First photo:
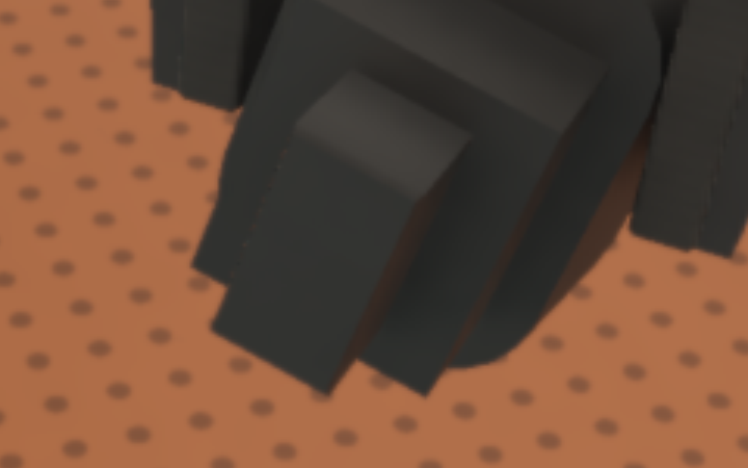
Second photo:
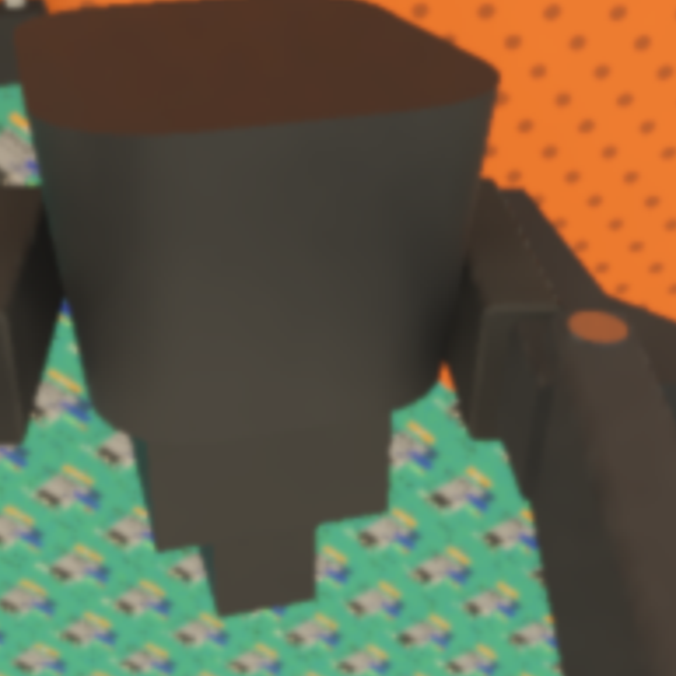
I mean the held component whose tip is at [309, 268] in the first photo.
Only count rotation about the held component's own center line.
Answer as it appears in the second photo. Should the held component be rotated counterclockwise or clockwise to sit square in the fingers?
Clockwise
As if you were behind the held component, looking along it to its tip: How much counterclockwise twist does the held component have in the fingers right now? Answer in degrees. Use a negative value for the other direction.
13.0
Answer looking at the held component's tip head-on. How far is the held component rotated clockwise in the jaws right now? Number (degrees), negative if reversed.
13.0
